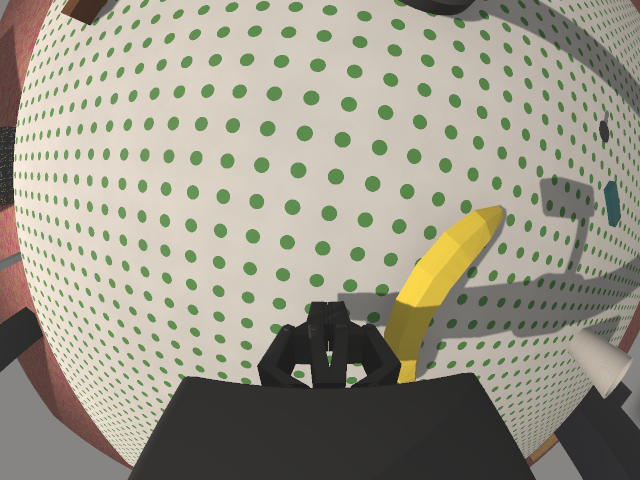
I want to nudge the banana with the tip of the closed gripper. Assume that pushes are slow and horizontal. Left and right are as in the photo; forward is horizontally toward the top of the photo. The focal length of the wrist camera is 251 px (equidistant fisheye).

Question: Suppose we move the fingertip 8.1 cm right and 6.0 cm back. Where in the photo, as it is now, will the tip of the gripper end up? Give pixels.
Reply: (421, 368)

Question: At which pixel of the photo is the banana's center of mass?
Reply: (427, 306)

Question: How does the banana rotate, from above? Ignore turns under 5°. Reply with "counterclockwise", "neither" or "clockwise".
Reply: counterclockwise
